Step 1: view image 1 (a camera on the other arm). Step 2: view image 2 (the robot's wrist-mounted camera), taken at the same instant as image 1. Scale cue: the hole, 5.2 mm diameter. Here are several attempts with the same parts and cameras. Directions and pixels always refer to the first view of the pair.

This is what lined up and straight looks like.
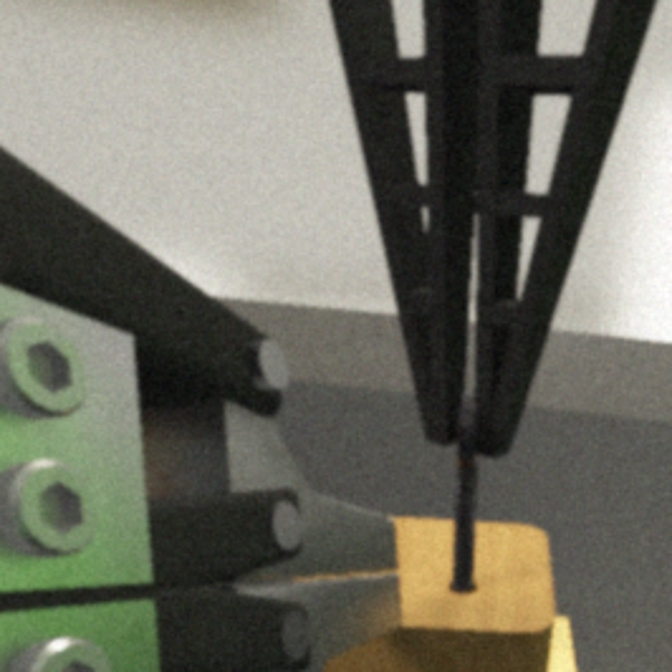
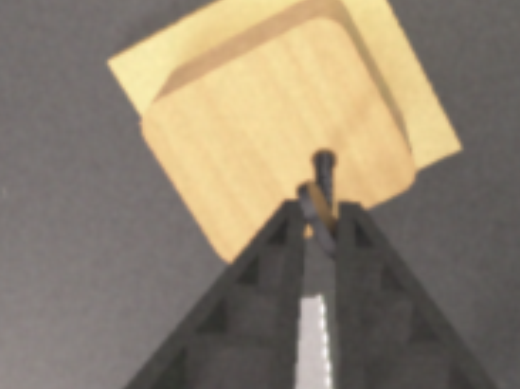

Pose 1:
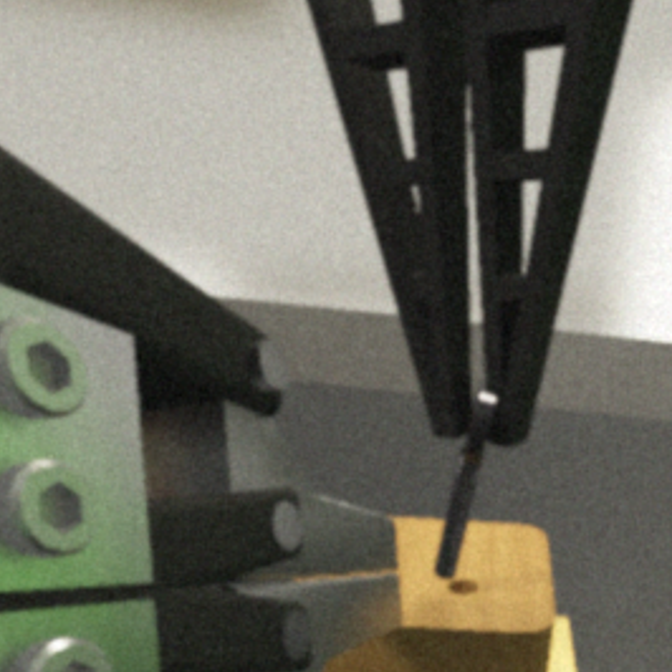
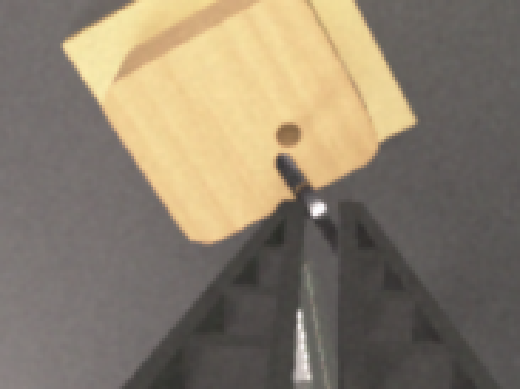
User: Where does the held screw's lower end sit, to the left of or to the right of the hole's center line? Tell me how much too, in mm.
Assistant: Left, 3 mm
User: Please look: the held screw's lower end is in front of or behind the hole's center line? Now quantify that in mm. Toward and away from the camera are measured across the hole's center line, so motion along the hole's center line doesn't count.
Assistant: In front, 3 mm
